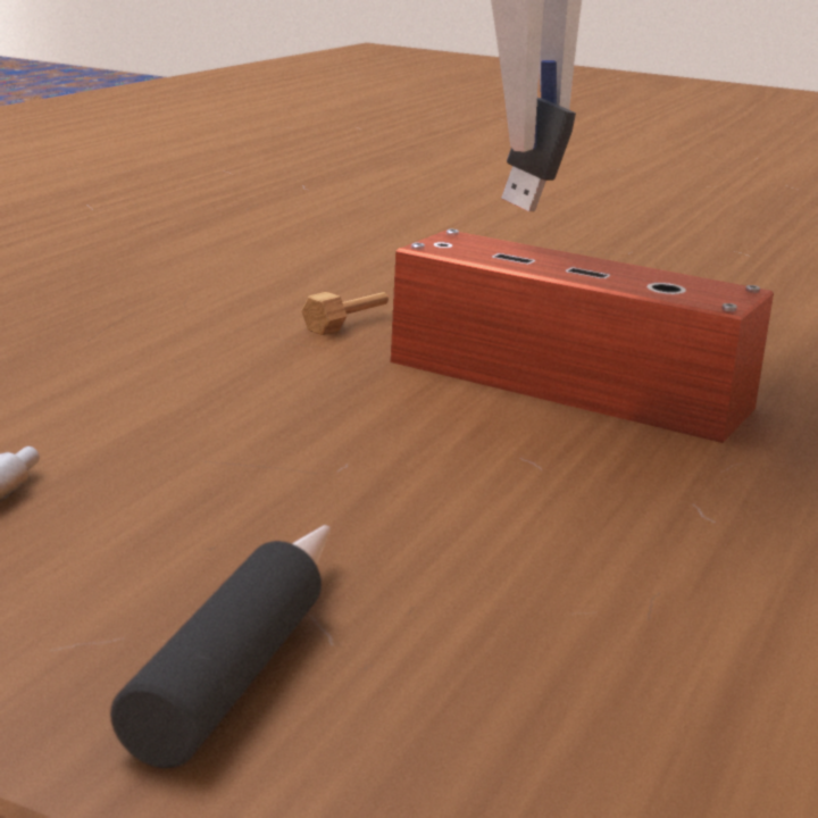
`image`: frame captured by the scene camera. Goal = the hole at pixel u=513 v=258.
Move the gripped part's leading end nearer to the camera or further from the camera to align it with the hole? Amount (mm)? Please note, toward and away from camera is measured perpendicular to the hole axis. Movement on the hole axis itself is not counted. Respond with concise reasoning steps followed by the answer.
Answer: Tip at x=518, y=205, hole at x=513, y=258
Gap along the axis ≈ 14.5 mm
Pushed straight in, it lands at x=514, y=246
Its miss has a component of 12.1 px further from the camera
Scale that way ≈ 0.75 px/mm
Offset = 12.1 / 0.75 = 16.1 mm
=> 16.1 mm nearer
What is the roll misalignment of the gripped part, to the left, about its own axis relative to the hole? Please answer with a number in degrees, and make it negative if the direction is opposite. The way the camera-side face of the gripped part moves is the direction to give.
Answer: 8
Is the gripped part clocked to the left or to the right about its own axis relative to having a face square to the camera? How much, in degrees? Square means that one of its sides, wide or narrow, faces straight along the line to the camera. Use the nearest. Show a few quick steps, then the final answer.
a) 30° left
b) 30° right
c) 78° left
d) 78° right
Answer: Across its tip, its midline runs from x=504, y=198 to x=532, y=211
Square to the camera, that would run from x=501, y=199 to x=534, y=211
So it's rolled about 30° to the left
=> a
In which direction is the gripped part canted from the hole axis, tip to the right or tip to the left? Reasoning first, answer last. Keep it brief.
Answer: Tip at x=518, y=205
30 mm back along its center line: x=548, y=120
If it were straight, that would be at x=525, y=116
The difference has a component of 23.1 px to the right
At about 3.01 px/mm, that's 23.1 / 3.01 = 7.7 mm
Its tail end leans asin(7.7 / 30) = 15° that way, so its tip points to the left
=> Left
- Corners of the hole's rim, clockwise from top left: x=493, y=257, x=499, y=254, x=533, y=260, x=527, y=263
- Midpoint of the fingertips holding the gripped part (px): x=539, y=144
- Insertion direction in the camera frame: [-0.05, 0.93, 0.37]
